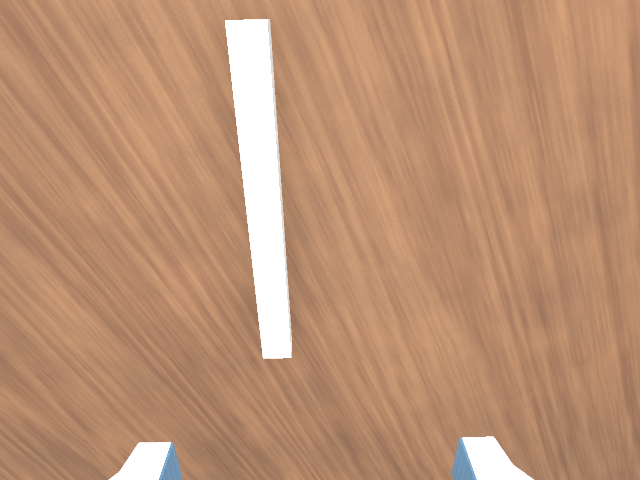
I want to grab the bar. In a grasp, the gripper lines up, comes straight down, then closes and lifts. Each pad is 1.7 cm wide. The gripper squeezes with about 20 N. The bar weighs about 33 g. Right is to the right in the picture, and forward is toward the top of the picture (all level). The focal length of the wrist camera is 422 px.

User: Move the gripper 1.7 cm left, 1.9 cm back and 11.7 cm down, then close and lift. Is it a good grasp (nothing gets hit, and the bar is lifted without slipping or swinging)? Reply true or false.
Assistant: true
